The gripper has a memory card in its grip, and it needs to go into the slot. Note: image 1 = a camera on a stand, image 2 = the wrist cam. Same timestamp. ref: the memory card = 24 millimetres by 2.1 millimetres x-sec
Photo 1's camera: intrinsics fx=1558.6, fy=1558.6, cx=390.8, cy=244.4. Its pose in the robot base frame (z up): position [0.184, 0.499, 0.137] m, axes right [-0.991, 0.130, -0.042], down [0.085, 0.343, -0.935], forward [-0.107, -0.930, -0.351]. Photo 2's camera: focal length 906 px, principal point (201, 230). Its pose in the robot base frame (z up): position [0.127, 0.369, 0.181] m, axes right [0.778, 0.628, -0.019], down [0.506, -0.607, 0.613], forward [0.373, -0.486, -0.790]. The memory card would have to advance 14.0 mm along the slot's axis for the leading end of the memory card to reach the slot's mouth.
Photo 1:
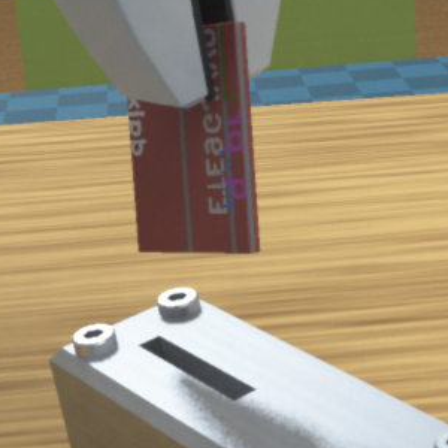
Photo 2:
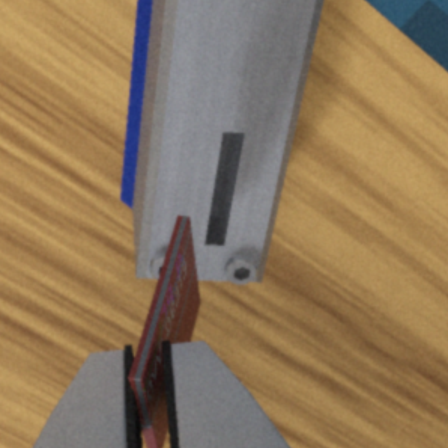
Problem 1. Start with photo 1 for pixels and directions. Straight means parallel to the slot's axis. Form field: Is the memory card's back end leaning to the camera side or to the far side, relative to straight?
The back end leans 19.3° to the far side.
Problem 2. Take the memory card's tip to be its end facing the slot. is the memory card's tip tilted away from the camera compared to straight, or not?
no
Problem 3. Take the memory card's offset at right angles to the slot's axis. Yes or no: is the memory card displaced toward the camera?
No
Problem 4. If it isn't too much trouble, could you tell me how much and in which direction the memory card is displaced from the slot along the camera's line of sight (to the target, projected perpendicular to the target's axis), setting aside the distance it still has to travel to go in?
7.8 mm away from the camera
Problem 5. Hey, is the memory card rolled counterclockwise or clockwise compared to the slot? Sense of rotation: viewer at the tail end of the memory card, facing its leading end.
counterclockwise
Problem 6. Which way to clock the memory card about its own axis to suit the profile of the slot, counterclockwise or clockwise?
clockwise
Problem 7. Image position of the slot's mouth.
(195, 366)
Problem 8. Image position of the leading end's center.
(197, 252)
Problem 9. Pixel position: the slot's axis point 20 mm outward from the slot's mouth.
(169, 240)
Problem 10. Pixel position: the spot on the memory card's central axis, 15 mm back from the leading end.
(190, 148)
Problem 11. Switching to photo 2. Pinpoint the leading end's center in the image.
(190, 260)
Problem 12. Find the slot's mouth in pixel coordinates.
(223, 191)
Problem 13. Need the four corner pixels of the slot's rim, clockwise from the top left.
(223, 131), (244, 133), (224, 245), (204, 244)
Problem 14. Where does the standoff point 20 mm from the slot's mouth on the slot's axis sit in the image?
(236, 261)
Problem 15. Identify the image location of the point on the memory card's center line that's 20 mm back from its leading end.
(163, 355)
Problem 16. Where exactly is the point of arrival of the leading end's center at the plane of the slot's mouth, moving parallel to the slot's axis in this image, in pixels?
(184, 212)
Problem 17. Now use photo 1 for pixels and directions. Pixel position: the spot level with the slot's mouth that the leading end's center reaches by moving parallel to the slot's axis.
(214, 337)
